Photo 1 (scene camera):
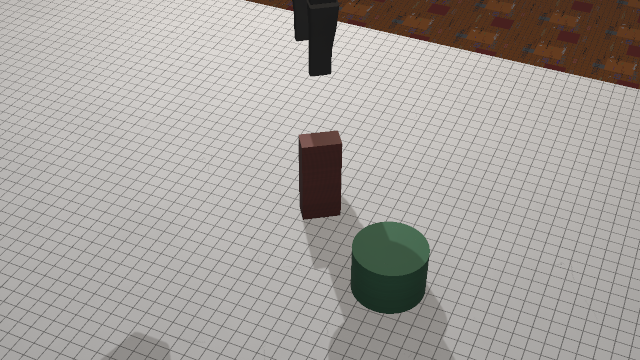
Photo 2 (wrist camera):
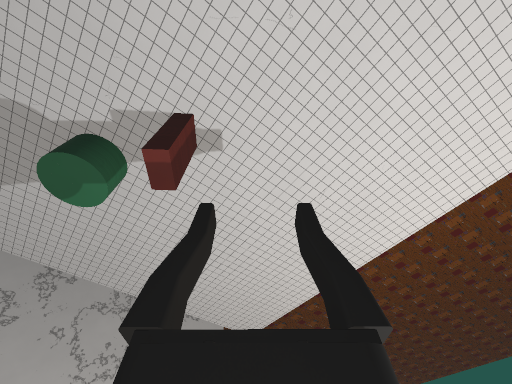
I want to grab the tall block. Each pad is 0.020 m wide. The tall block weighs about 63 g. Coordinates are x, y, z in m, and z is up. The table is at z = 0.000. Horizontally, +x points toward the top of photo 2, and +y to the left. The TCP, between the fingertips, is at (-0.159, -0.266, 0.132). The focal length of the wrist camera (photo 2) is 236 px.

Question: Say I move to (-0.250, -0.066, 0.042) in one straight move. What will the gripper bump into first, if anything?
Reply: Nothing
